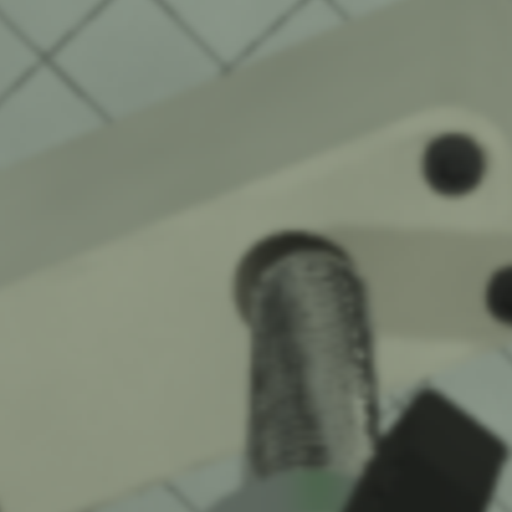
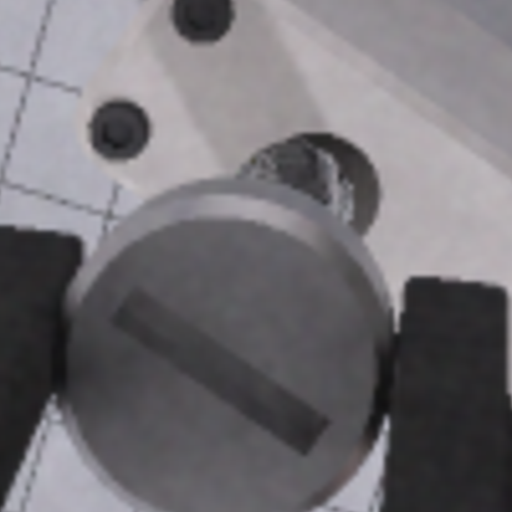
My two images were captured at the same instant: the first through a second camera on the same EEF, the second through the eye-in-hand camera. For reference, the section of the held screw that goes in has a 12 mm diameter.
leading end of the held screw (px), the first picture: (313, 304)
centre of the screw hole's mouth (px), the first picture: (297, 291)
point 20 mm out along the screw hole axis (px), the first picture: (275, 370)
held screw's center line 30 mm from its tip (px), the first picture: (314, 455)
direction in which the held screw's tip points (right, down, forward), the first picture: [-0.15, -0.49, 0.86]
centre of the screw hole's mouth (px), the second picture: (316, 194)
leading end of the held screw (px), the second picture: (292, 198)
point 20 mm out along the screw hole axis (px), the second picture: (299, 260)
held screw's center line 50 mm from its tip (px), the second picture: (237, 329)
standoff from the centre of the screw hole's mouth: 5.9 mm
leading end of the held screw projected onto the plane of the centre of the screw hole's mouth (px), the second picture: (297, 180)
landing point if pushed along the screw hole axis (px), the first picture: (319, 282)
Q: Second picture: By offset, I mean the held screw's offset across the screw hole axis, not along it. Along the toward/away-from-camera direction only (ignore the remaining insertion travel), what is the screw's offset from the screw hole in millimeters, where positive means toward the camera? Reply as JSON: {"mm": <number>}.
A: {"mm": 0.8}
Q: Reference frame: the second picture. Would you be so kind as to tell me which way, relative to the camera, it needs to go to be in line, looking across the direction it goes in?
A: Away from the camera
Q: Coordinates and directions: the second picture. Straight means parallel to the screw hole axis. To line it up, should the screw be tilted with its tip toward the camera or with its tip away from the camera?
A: Tilt it 7° with its tip toward the camera.
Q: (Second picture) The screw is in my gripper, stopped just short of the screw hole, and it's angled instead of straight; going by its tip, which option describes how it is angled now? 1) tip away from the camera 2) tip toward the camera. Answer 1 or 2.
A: 1
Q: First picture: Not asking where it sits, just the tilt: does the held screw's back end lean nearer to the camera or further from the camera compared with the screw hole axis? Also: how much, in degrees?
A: further, 2°
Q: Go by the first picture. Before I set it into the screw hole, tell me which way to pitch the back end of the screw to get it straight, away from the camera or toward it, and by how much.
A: Toward the camera by 2°
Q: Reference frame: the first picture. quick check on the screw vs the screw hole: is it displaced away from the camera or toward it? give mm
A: toward the camera, 1.5 mm
